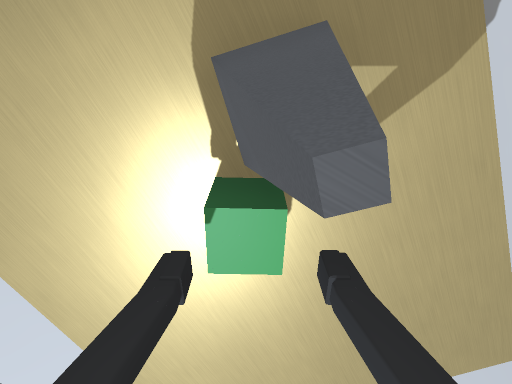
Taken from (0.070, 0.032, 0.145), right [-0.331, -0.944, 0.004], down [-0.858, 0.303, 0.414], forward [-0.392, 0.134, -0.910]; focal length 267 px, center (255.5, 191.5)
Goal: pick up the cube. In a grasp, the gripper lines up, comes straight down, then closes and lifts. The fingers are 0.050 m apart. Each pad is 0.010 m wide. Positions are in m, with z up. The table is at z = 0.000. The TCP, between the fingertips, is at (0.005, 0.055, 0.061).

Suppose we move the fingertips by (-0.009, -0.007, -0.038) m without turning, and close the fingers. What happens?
A finger hits the cube on the way in.

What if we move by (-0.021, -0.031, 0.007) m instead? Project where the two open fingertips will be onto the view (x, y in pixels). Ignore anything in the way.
(284, 294) and (413, 293)

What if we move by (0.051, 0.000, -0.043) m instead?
(166, 121) and (273, 121)

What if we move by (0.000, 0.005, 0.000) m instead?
(179, 266) and (305, 266)

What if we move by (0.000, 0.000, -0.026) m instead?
(203, 228) and (306, 228)

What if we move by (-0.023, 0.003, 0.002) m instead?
(209, 309) and (326, 309)

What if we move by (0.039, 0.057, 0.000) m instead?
(4, 224) and (141, 224)
